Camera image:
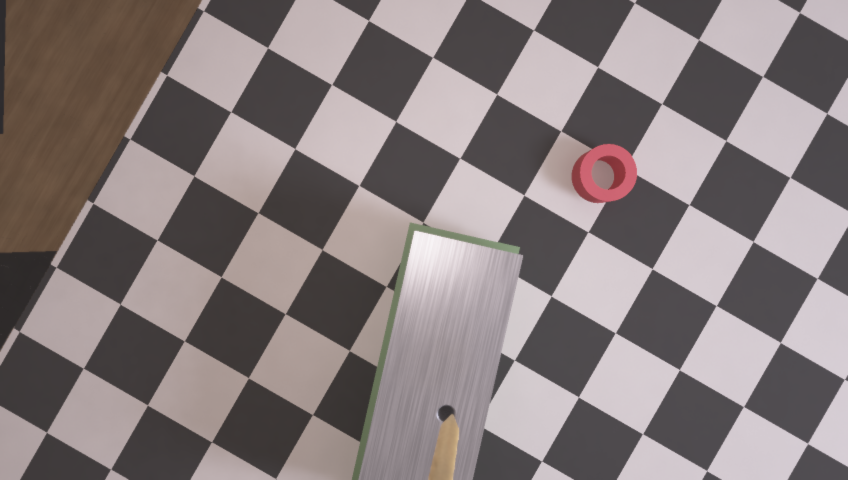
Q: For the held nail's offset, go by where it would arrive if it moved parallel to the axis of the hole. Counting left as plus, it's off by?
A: -2 mm

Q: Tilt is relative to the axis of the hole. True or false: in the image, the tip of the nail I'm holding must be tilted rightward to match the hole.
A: False

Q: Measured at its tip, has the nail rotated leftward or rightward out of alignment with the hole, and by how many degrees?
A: Rightward, 10°

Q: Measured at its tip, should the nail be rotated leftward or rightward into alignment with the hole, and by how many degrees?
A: Leftward, 10°

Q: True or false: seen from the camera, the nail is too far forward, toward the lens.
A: True

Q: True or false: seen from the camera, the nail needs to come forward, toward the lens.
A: False
